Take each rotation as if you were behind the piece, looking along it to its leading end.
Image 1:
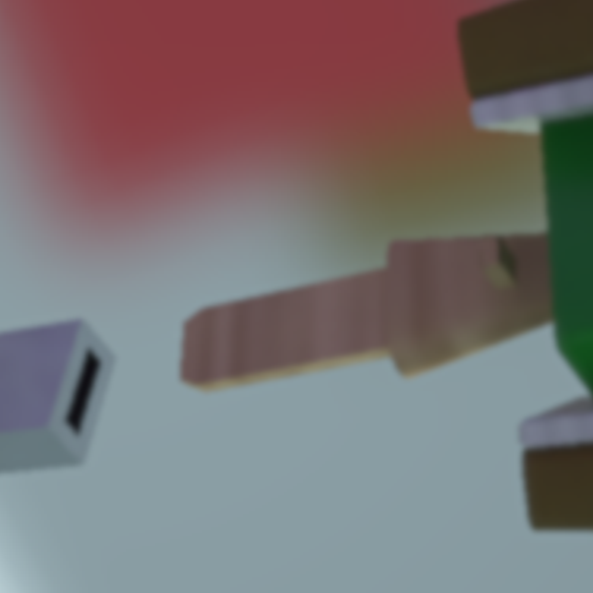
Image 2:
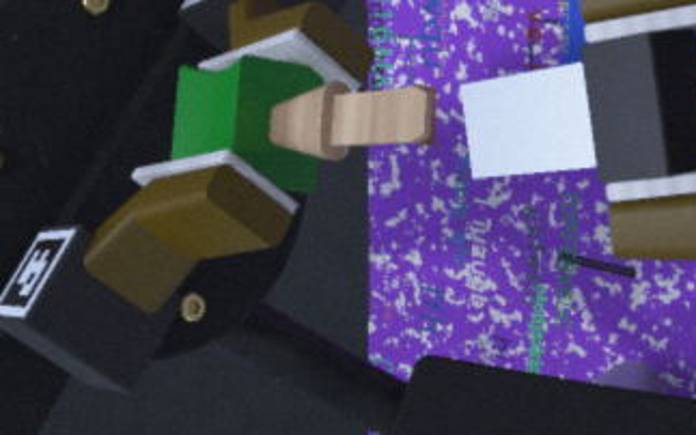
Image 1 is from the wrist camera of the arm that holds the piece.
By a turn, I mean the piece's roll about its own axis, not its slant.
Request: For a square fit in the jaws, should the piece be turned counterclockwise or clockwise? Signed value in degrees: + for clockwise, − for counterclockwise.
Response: -29
